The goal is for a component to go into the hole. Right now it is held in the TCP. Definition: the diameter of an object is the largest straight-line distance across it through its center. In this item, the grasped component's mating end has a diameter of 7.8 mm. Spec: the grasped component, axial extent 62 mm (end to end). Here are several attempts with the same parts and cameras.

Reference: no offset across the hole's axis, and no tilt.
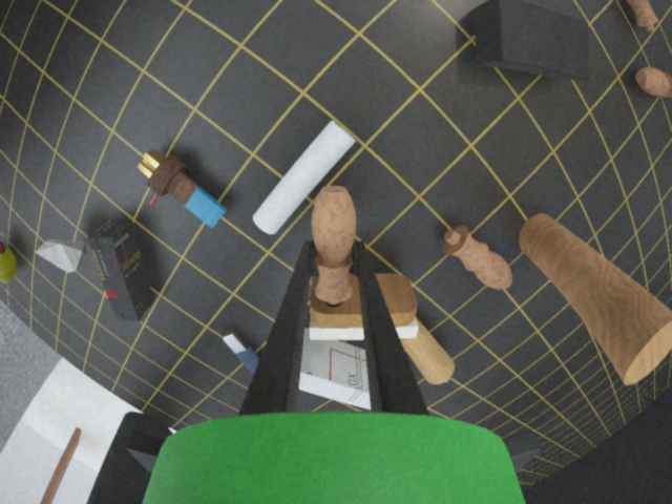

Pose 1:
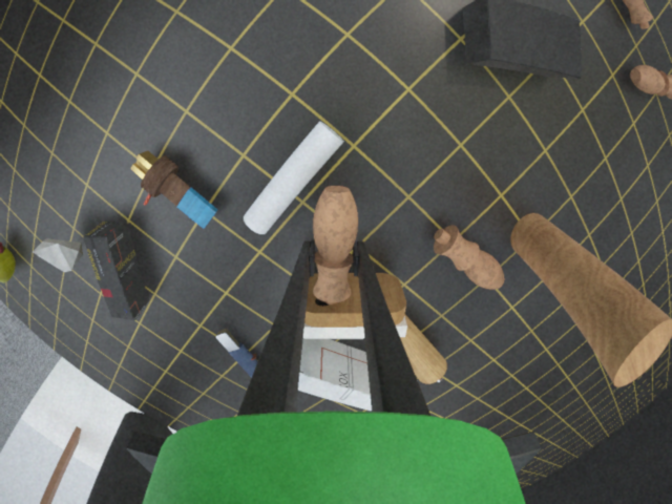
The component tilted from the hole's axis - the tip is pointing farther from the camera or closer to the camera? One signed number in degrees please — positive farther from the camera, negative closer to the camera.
0
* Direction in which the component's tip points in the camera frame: [-0.04, 0.88, 0.48]

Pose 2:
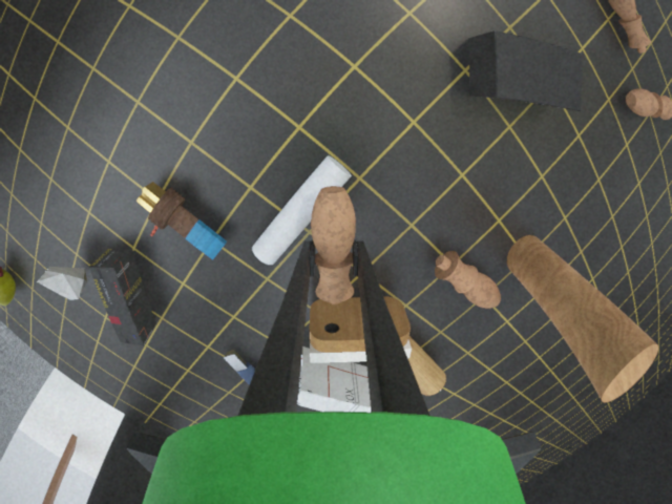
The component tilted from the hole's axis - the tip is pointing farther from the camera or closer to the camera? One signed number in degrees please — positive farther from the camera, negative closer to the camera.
1
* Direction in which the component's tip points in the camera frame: [0.02, 0.87, 0.49]

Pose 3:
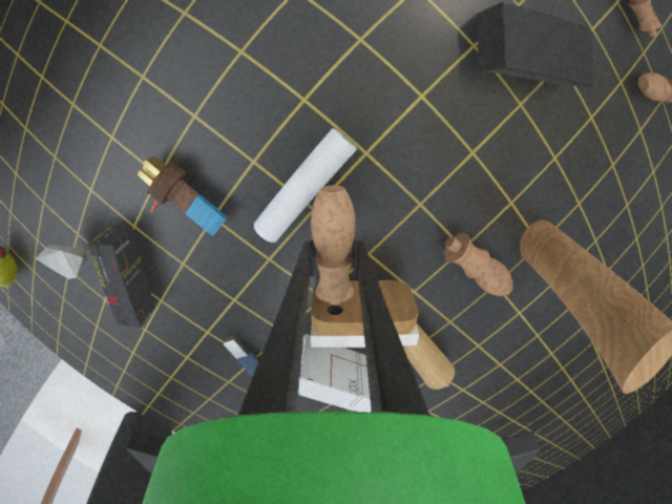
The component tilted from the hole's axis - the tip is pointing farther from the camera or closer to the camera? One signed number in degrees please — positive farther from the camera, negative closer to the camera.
-1
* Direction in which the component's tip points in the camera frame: [0.02, 0.89, 0.46]
